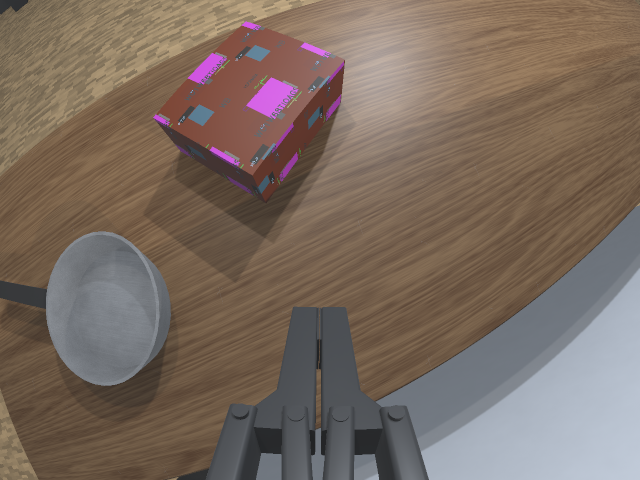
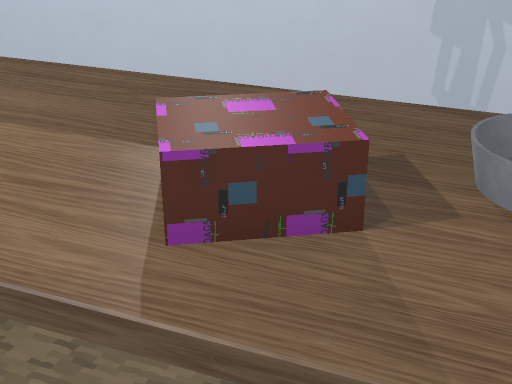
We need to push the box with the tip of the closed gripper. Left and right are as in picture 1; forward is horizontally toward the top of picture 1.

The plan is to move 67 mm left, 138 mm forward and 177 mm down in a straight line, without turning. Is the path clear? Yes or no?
No
